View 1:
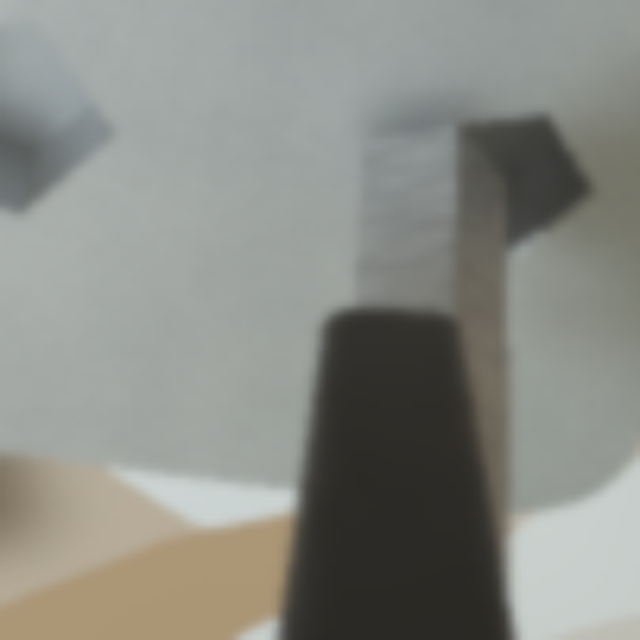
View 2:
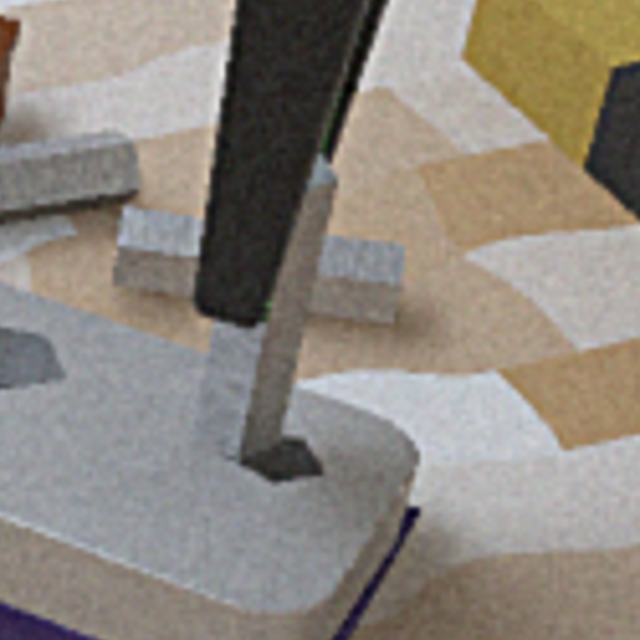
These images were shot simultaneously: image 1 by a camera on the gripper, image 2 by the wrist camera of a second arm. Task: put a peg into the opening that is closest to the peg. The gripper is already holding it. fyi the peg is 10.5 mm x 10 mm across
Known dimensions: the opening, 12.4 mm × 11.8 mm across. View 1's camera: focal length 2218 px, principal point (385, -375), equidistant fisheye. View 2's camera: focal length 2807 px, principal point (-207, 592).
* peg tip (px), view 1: (426, 177)
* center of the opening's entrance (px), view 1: (501, 183)
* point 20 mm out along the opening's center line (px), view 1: (513, 372)
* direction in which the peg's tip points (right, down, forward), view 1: [0.03, -0.52, 0.85]
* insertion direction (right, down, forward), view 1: [0.01, -0.39, 0.92]
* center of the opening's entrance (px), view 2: (274, 454)
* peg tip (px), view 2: (234, 430)
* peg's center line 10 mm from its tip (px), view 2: (248, 364)
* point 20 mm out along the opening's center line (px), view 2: (313, 307)
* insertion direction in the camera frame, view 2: [-0.13, 0.82, 0.56]
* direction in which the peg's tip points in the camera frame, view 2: [-0.06, 0.74, 0.67]
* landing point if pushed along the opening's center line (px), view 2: (233, 437)
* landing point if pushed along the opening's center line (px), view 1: (426, 169)

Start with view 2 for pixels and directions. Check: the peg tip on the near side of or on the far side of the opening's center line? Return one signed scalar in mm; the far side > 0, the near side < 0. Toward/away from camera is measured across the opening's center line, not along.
2

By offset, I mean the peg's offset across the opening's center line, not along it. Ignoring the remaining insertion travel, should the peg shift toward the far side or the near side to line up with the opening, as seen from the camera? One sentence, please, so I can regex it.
It should shift toward the near side.

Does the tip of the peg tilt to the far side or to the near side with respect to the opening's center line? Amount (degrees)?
far side, 8°

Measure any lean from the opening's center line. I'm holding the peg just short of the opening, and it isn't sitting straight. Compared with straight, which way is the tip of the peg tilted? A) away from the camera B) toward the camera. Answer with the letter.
A

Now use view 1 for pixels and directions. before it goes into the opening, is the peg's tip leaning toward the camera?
yes

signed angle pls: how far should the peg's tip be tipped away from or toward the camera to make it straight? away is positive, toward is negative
+9°
